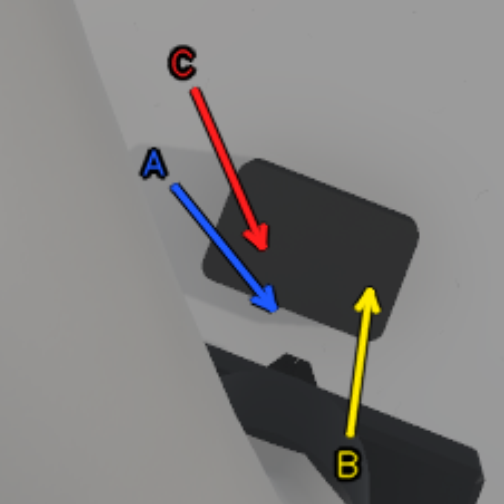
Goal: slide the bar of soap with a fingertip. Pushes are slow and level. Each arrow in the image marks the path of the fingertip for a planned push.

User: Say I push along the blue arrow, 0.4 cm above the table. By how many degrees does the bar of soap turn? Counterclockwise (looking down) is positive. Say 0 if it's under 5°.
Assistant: 38
